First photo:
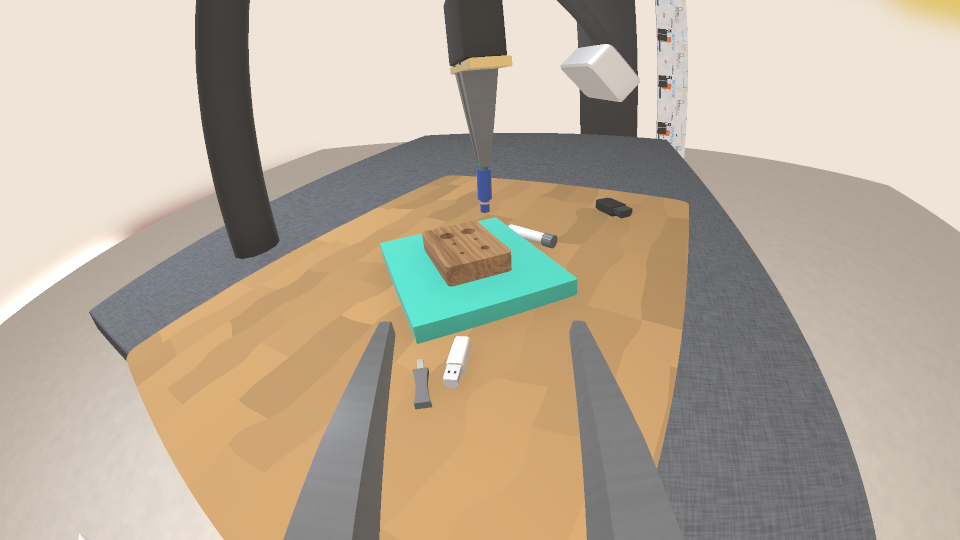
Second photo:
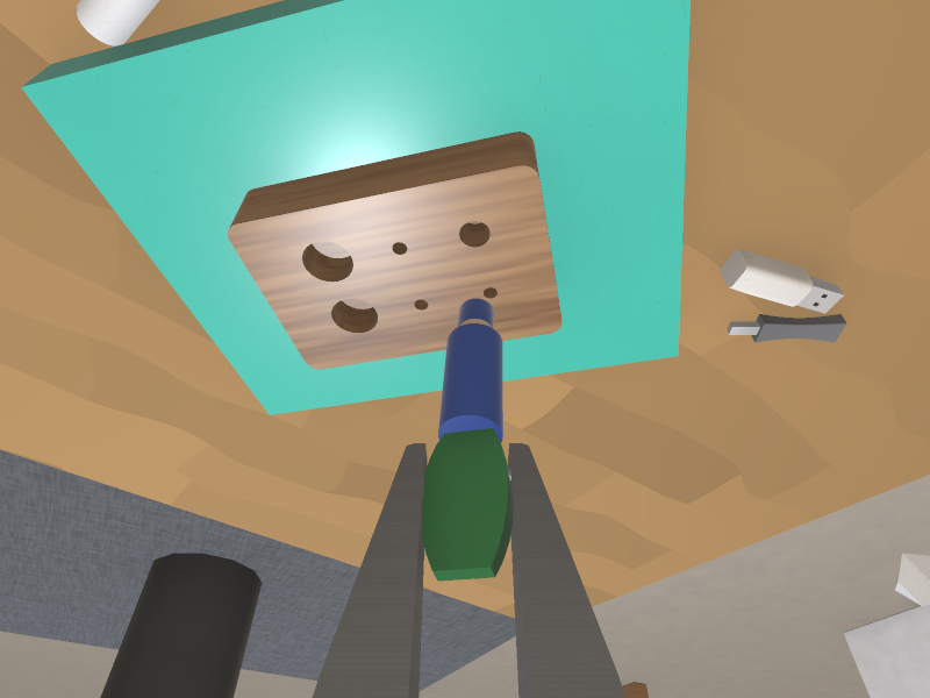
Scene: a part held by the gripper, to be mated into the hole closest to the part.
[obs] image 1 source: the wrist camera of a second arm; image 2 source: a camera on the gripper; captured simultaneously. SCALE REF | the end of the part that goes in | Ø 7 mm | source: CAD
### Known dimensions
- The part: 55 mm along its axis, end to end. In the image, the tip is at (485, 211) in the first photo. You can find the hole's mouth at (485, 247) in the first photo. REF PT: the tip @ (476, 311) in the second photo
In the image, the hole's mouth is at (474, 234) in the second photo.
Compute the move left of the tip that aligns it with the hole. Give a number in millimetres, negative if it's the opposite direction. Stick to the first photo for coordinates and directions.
2
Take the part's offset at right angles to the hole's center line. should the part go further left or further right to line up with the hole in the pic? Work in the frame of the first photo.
further left
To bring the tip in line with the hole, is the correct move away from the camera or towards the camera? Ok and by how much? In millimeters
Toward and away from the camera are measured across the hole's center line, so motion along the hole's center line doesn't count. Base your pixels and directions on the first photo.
0 mm
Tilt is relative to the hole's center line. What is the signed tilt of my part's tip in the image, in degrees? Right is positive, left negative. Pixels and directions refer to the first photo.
-2°
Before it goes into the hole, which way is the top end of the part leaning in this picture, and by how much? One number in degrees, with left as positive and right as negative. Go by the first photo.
-2°
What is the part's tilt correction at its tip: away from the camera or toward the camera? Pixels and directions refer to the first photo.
The tip needs 2° away from the camera.
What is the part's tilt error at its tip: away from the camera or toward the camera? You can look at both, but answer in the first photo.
The tip is off by 2° toward the camera.
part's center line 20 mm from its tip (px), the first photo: (484, 185)
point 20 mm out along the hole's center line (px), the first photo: (483, 223)
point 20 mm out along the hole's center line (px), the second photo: (474, 288)
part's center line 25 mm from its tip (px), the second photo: (472, 404)
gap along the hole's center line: 29 mm
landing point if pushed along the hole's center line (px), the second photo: (476, 227)
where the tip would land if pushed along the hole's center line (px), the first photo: (487, 247)
